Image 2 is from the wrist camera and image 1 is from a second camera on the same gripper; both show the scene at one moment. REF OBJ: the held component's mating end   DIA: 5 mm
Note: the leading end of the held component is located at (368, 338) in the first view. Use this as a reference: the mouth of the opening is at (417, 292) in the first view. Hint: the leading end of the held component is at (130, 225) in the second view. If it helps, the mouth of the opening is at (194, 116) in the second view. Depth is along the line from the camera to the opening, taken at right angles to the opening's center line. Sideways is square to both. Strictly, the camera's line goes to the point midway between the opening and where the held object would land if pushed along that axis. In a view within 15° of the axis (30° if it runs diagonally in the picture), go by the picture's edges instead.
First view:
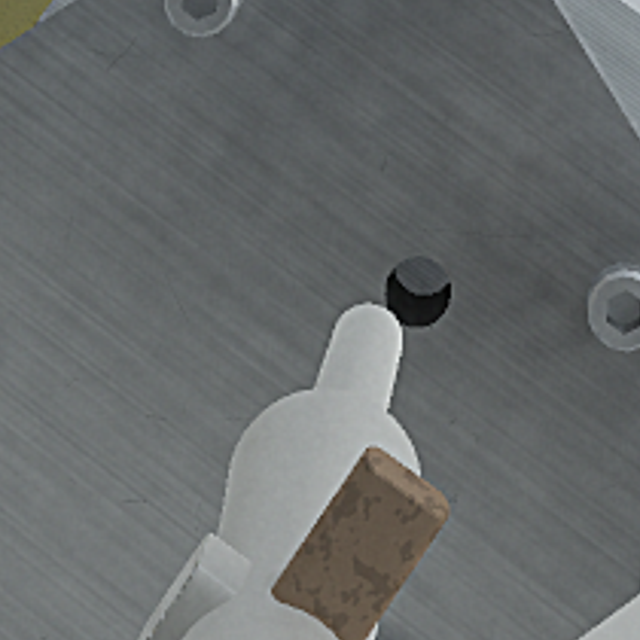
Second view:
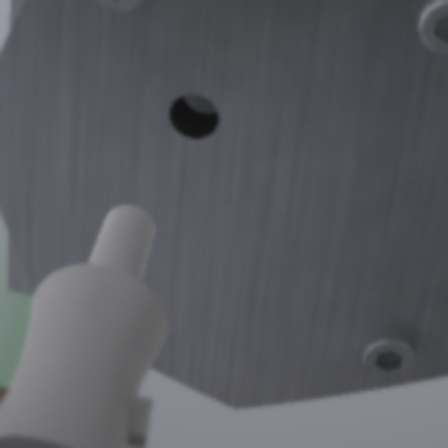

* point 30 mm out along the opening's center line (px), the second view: (122, 260)
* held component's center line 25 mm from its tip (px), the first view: (291, 603)

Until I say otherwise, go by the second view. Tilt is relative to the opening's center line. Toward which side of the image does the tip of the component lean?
Left

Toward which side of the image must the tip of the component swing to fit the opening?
Right
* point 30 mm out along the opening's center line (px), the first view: (374, 486)
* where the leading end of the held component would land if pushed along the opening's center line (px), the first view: (396, 243)

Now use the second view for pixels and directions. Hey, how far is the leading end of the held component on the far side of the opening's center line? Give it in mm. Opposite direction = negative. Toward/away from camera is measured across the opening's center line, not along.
4.3

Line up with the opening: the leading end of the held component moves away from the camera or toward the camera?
toward
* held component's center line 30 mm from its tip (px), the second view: (64, 421)

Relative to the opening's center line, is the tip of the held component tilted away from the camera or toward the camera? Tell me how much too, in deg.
away, 3.7°
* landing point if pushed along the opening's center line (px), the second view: (173, 142)

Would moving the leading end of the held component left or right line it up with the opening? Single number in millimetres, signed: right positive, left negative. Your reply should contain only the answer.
0.8

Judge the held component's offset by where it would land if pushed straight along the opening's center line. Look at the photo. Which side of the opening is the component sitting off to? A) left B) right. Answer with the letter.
A

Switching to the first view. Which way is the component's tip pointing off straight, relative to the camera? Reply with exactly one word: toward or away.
toward

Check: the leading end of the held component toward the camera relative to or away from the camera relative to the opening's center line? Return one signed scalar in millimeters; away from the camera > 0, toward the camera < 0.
-3.3
